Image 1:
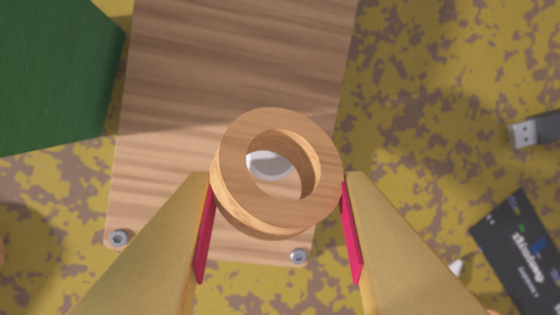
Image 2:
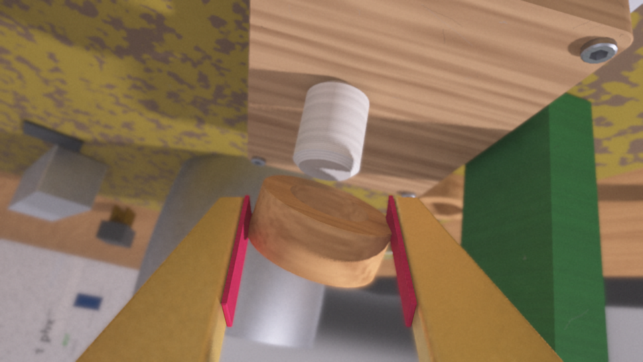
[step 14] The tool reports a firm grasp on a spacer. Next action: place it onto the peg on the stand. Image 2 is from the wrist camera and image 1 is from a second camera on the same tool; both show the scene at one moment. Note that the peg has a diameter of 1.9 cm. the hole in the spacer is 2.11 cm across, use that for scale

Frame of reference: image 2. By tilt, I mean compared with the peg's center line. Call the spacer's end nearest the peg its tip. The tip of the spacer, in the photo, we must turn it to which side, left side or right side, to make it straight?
left
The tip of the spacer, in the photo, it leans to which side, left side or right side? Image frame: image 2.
right
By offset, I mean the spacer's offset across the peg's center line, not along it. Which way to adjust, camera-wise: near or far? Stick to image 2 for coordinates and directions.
Far.
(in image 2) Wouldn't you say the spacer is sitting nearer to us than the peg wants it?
Yes
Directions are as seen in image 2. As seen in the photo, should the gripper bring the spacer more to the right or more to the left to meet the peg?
It should bring it more to the left.
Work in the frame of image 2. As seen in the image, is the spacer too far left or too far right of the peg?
Too far right
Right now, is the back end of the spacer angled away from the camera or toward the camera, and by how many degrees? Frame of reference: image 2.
Away from the camera, 34 degrees
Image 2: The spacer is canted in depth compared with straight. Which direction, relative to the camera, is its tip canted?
Toward the camera
